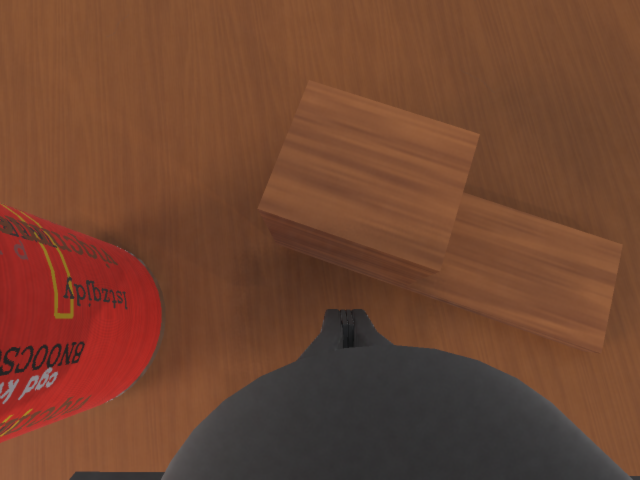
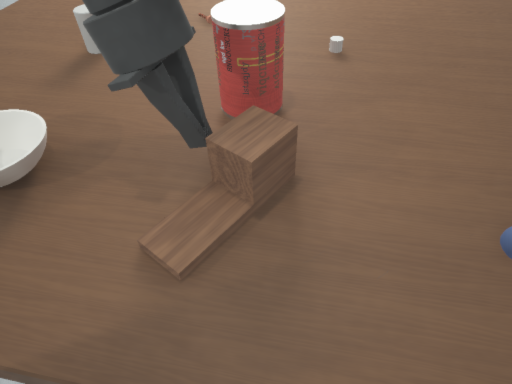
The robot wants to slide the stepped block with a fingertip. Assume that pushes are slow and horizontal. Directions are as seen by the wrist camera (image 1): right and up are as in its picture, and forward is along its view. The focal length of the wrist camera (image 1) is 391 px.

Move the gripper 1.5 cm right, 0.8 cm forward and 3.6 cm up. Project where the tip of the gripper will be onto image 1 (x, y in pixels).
(380, 244)

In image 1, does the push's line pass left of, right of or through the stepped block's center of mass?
Through it

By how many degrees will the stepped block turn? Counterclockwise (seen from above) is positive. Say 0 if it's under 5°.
0
